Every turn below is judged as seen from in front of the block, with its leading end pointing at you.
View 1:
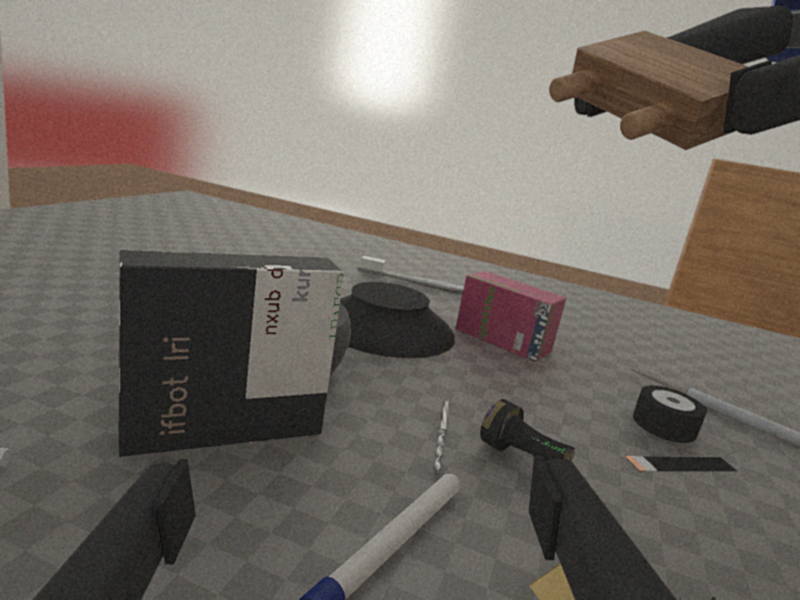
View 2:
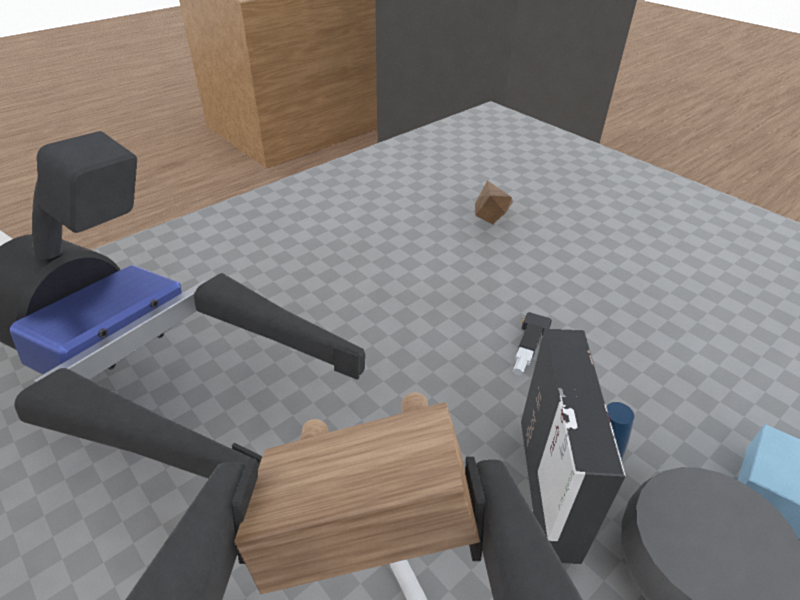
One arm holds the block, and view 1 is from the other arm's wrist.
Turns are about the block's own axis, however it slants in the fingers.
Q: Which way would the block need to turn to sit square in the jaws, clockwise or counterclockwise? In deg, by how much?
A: counterclockwise, 16°
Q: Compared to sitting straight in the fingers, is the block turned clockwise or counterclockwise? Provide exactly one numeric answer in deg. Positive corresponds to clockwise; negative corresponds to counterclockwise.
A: 16
